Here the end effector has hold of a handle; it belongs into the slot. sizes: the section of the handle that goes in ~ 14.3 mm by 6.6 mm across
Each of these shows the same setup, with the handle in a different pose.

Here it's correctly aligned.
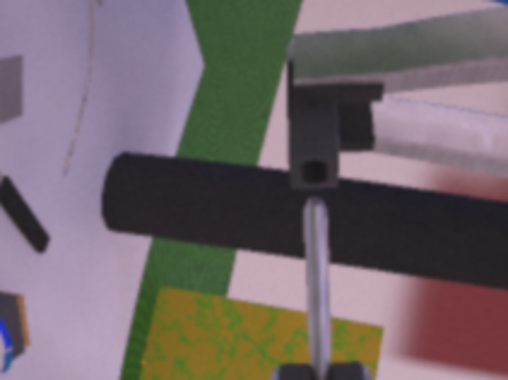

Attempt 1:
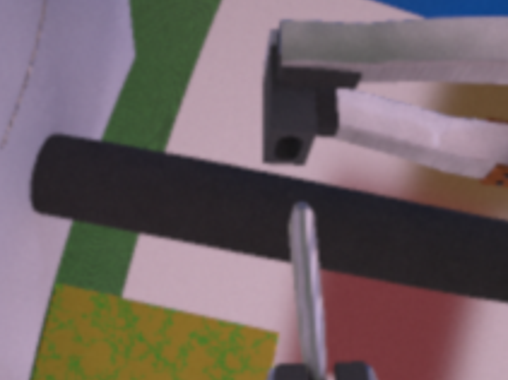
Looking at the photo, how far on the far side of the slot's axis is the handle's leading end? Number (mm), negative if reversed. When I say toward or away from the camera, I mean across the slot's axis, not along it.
-4
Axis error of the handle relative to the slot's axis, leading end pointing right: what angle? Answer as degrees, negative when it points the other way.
-3
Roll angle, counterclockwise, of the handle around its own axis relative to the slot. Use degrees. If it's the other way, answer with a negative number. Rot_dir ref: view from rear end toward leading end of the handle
1
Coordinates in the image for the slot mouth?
[288, 148]
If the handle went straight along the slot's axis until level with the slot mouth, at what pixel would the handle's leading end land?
[298, 142]

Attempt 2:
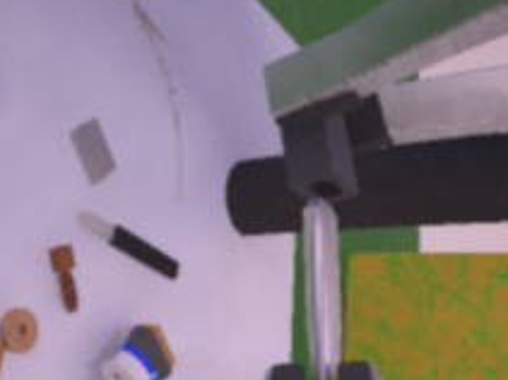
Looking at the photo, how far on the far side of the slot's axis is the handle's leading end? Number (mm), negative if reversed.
-6
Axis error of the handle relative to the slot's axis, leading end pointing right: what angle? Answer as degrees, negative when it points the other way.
7
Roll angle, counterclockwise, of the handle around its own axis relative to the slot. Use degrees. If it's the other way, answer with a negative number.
3
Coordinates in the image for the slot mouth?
[325, 190]
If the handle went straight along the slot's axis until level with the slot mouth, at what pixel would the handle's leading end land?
[317, 184]

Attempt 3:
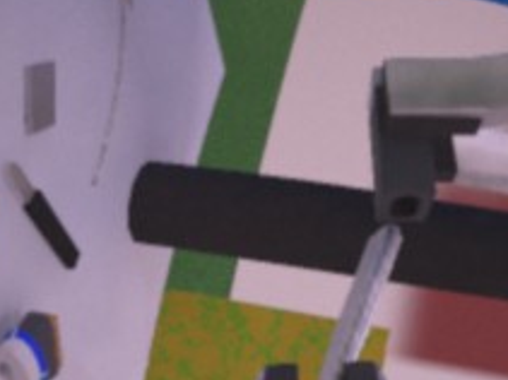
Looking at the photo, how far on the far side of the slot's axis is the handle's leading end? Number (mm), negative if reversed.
16
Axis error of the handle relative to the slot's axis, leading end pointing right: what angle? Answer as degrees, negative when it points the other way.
20
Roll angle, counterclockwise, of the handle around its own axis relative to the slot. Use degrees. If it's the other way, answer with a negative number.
-27
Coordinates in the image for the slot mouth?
[404, 207]
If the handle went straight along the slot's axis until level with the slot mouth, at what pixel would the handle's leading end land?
[388, 227]

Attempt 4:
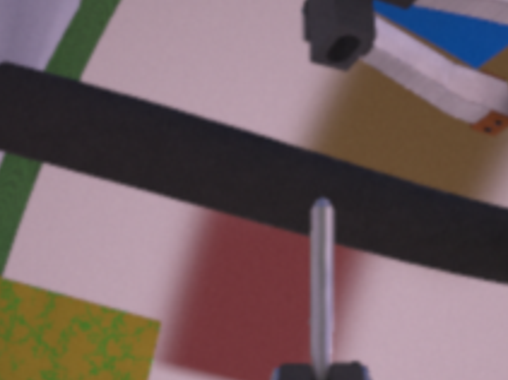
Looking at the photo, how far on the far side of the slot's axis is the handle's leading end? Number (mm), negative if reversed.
2
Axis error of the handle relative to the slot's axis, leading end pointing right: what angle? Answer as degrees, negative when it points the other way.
2
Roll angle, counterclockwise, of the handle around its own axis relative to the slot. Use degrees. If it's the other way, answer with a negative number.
25
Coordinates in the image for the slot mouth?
[342, 49]
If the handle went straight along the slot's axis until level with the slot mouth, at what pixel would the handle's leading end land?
[316, 54]

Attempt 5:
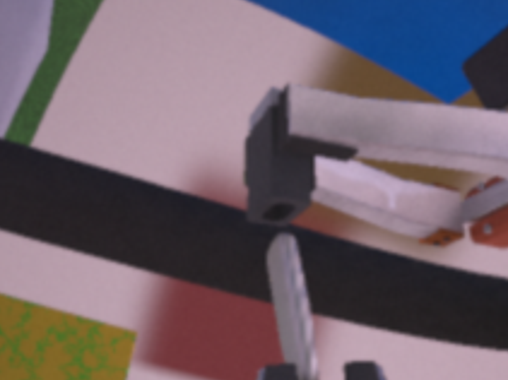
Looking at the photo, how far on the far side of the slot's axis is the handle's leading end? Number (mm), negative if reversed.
0
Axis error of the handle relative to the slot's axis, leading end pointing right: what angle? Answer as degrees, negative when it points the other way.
-7
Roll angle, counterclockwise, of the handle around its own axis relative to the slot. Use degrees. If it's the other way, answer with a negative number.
-4
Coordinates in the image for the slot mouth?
[278, 212]
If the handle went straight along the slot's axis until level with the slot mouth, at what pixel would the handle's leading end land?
[279, 212]

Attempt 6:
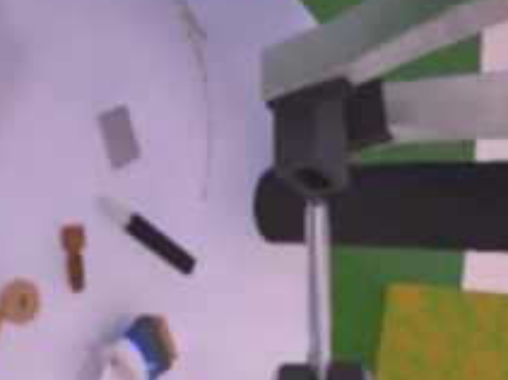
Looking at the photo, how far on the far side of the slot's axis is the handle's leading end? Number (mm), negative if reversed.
2
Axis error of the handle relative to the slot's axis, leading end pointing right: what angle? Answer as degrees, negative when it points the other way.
0
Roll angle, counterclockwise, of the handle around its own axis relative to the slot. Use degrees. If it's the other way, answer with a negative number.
-25
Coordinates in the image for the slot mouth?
[312, 180]
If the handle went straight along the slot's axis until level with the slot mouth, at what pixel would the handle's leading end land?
[315, 182]

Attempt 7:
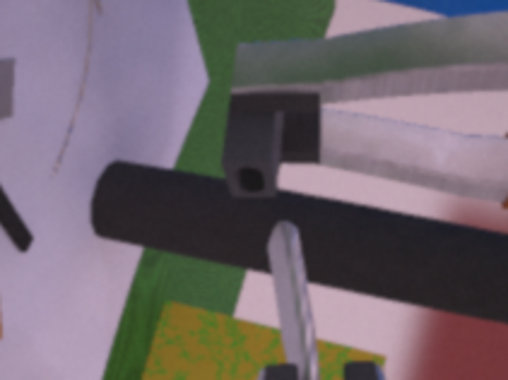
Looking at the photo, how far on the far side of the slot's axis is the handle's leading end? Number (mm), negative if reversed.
12
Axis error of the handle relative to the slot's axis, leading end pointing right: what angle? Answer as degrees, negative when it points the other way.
-10
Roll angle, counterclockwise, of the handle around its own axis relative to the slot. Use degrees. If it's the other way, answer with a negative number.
-28
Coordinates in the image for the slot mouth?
[250, 180]
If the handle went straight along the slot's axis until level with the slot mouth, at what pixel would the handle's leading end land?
[282, 200]
